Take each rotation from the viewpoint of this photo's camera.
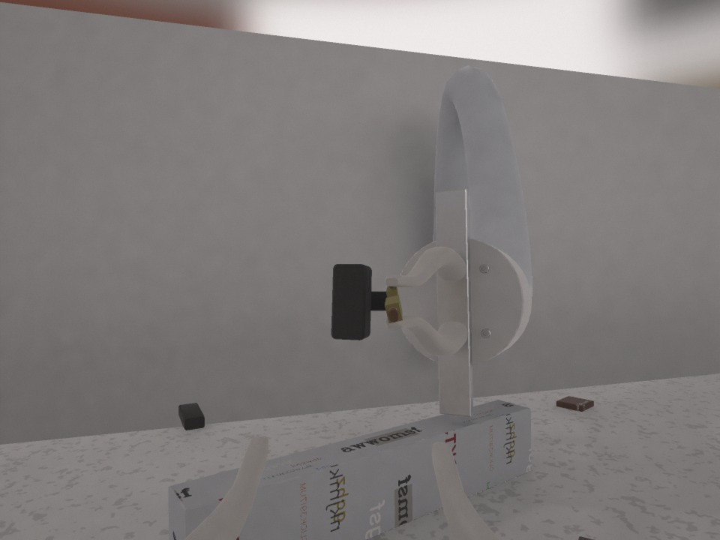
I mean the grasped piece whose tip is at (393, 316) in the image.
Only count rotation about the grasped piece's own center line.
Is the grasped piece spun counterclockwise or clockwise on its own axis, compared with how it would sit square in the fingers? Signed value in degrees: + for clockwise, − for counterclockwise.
-12

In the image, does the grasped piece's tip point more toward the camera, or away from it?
toward
